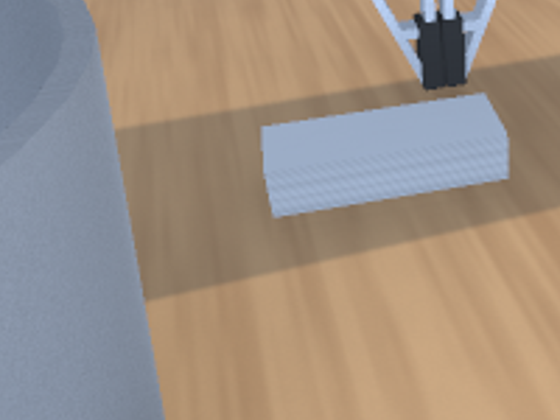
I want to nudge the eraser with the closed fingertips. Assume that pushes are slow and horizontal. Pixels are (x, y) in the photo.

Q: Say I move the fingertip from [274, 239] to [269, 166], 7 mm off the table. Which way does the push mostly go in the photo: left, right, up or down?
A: up

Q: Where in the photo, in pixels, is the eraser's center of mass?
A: [383, 152]

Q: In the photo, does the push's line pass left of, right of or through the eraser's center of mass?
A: Left of it

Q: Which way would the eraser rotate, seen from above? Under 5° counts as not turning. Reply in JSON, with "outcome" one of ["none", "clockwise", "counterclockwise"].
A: {"outcome": "clockwise"}
